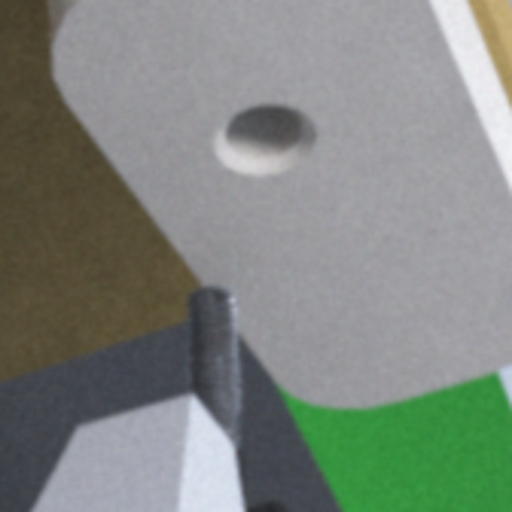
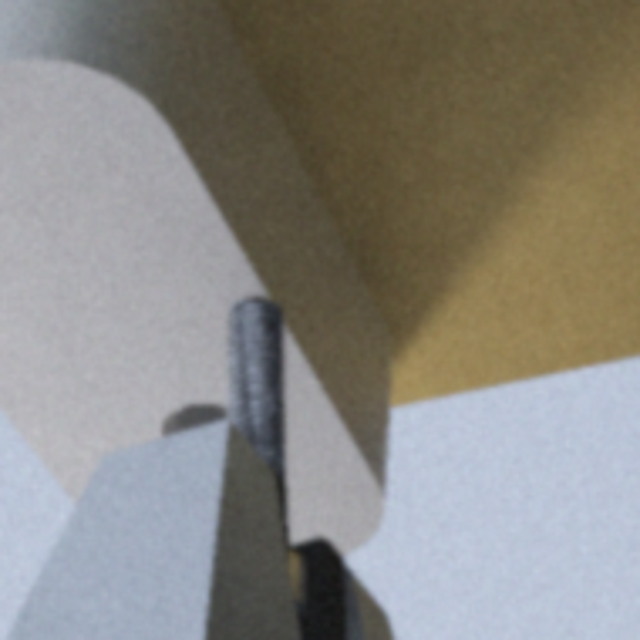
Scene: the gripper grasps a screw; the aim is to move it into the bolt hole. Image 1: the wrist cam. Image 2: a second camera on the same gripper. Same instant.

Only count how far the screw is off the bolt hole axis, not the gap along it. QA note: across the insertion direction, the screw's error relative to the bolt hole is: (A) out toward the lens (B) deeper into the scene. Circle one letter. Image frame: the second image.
A
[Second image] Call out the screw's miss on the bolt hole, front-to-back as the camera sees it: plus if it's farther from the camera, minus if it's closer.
-12.0 mm
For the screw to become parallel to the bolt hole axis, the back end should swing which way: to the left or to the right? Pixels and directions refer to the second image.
left
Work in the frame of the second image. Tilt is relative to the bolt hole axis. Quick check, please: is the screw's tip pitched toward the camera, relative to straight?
Yes
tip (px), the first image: (212, 299)
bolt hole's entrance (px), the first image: (265, 140)
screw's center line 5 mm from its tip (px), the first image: (212, 368)
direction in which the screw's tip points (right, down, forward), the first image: [-0.01, -0.86, 0.51]
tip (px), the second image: (256, 312)
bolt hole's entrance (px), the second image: (207, 433)
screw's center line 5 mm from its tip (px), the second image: (256, 388)
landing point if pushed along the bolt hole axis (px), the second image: (258, 295)
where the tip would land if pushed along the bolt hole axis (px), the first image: (210, 282)
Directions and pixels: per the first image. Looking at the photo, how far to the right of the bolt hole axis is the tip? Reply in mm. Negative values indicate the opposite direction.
-3.9
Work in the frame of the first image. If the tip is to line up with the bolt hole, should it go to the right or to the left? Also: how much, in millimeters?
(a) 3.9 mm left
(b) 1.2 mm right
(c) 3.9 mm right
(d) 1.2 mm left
c
